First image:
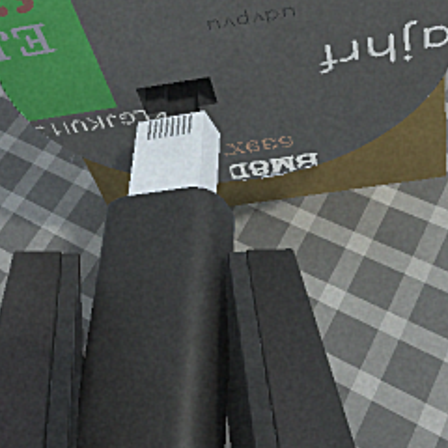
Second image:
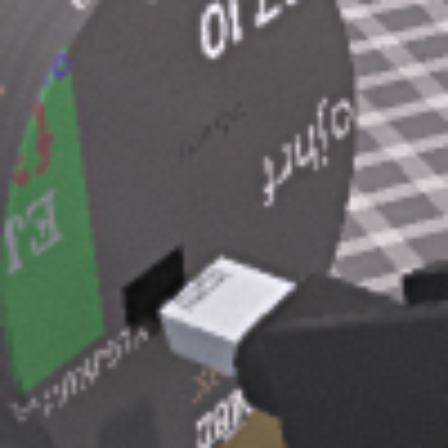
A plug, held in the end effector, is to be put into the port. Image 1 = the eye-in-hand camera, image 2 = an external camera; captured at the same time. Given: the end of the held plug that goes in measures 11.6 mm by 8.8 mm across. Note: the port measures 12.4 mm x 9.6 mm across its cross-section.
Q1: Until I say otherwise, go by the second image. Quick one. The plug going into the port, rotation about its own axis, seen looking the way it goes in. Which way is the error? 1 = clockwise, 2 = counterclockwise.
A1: 2

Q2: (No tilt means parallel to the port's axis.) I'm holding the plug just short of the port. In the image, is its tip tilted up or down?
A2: Up

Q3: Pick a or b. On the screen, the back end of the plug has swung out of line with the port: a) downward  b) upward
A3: a

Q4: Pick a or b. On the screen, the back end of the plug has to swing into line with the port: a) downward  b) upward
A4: b

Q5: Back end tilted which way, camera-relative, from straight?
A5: Toward the camera.

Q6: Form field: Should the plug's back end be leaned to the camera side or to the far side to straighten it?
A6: The back end should be leaned 6° to the far side.
